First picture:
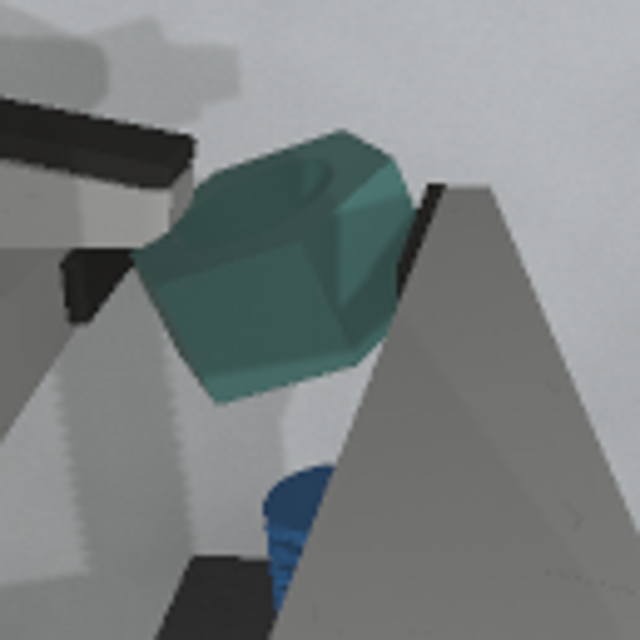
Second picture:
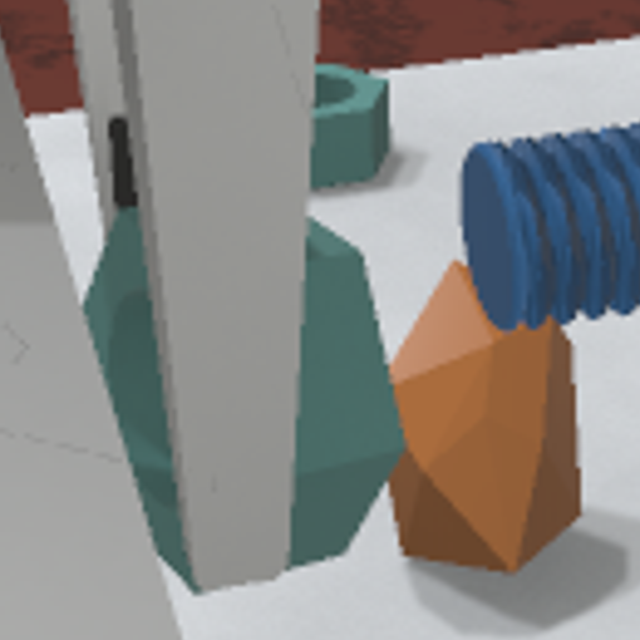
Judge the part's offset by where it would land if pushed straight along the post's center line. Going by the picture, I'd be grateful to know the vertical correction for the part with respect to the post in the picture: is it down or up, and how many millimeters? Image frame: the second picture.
Up, 8.1 mm

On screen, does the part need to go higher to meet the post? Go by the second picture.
Yes

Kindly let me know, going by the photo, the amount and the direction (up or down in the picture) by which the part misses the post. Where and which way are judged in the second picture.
Down, 8.1 mm

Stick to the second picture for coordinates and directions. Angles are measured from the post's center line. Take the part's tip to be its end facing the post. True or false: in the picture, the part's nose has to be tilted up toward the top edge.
False

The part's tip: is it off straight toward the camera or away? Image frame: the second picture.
Away, by 19°.
